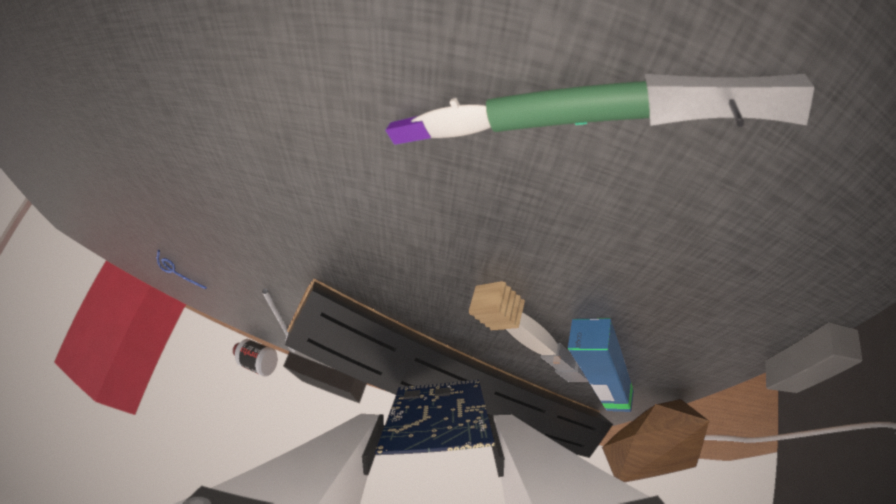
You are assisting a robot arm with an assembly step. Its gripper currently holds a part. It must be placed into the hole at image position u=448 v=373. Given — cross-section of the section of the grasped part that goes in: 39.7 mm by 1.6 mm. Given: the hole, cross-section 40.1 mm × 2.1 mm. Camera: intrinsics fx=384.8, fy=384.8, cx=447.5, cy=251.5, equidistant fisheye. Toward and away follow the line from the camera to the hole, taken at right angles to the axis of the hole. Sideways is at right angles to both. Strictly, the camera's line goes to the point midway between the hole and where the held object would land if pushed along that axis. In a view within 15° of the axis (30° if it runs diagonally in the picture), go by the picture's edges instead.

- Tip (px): (438, 384)
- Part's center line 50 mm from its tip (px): (435, 429)
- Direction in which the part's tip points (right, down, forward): [0.00, 0.00, 1.00]
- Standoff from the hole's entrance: 7.9 mm
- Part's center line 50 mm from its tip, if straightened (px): (472, 444)
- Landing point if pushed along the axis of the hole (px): (434, 377)
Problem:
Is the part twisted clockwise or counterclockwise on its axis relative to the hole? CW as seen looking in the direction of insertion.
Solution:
Counterclockwise
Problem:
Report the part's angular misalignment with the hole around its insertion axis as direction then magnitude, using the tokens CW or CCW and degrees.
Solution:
CCW 36
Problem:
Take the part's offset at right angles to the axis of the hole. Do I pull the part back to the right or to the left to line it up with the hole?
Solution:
right
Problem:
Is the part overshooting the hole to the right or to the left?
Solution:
left
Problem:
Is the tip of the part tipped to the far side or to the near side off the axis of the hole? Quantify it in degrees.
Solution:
Far side, 16°
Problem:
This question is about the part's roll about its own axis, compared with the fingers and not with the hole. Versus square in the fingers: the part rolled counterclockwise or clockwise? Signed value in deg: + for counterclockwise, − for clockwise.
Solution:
+6
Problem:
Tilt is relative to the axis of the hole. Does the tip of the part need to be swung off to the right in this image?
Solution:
No.
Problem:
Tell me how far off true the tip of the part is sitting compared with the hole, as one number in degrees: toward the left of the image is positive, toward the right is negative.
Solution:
-10°
